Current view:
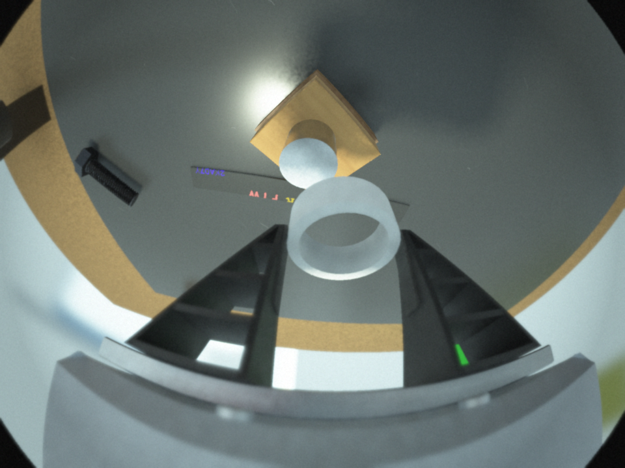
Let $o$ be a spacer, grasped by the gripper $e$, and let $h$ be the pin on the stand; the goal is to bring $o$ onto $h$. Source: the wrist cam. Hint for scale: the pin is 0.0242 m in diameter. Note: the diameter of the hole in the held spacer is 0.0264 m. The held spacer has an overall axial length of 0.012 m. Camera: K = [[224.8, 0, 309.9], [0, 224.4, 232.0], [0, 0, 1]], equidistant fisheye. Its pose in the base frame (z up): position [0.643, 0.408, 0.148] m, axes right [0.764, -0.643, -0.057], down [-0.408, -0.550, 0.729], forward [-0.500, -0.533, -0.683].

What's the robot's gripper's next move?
Swing the spacer's back end 2 degrees away from the camera, pivoting on its leading end. Shift the spacer 12.5 mm left and 4.4 mm towards the camera. Then push it straight on.
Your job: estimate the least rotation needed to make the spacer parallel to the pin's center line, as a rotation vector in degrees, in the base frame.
[1, -3, 0]
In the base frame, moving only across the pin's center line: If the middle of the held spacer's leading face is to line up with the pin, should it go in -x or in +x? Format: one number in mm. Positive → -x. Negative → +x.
+7.0
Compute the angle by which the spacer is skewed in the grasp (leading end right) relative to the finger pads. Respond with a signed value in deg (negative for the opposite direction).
-2
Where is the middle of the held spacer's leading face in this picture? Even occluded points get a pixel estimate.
[341, 219]
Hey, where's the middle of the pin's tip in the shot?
[308, 165]
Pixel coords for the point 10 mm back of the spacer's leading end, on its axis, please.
[343, 242]
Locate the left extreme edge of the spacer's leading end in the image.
[290, 219]
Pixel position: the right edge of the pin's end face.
[337, 165]
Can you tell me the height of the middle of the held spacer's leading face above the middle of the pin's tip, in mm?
27.5 mm
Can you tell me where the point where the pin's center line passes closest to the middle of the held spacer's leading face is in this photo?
[302, 208]
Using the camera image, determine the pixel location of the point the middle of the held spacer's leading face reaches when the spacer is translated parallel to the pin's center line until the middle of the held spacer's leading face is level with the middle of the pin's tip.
[338, 174]
